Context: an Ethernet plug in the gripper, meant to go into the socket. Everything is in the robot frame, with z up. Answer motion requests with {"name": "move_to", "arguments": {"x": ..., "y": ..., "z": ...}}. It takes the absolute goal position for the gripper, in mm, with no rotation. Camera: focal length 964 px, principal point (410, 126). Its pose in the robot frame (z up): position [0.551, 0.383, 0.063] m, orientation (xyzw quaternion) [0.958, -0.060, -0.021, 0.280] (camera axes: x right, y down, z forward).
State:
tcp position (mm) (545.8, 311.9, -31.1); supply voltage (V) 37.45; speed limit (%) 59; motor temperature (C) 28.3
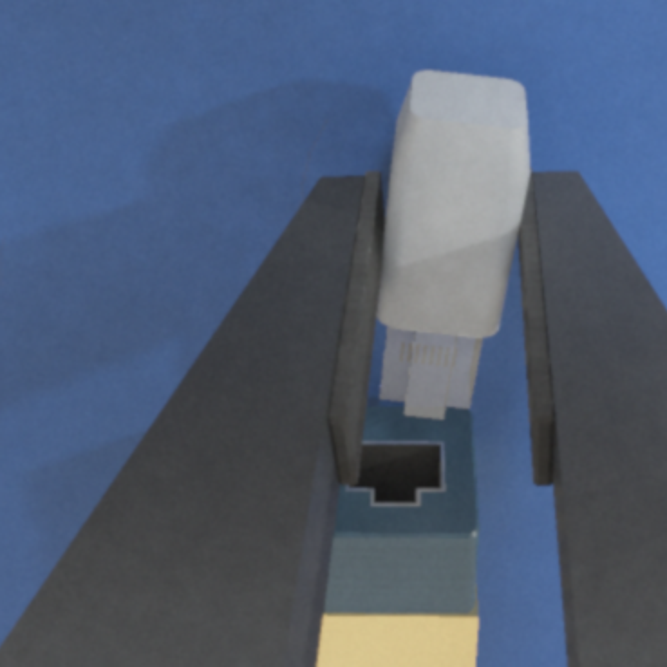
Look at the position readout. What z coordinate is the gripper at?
-31.1 mm
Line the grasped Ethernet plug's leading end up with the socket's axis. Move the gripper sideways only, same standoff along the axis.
{"name": "move_to", "arguments": {"x": 542.0, "y": 312.4, "z": -27.4}}
